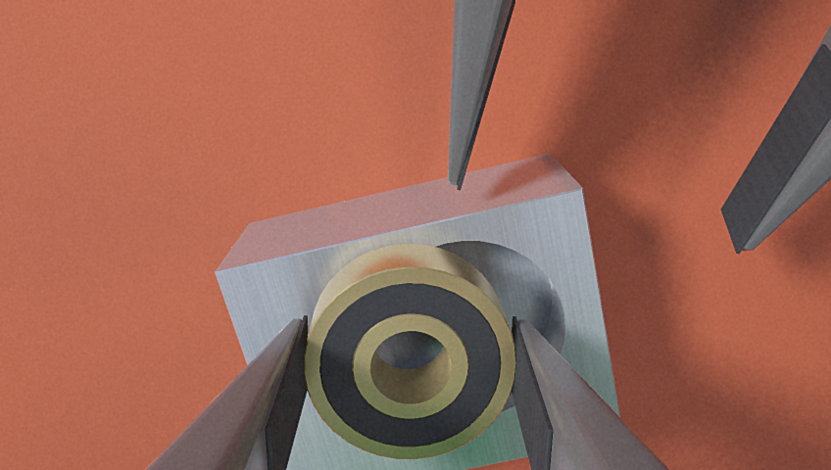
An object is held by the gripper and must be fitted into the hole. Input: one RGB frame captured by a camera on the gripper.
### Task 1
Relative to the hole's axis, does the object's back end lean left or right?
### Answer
right
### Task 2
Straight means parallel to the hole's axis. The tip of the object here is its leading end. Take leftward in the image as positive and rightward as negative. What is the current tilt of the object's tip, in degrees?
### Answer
2°
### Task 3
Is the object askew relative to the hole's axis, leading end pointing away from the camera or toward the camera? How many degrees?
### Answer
away, 1°
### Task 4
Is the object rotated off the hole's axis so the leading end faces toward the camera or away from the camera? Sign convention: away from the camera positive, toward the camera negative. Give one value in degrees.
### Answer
+1
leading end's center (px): (408, 336)
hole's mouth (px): (467, 333)
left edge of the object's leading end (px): (311, 346)
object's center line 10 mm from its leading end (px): (410, 357)
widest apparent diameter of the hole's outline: 196 px
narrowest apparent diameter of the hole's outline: 176 px
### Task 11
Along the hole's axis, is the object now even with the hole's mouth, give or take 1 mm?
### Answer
yes
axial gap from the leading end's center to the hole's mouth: 1.0 mm
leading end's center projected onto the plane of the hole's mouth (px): (408, 334)
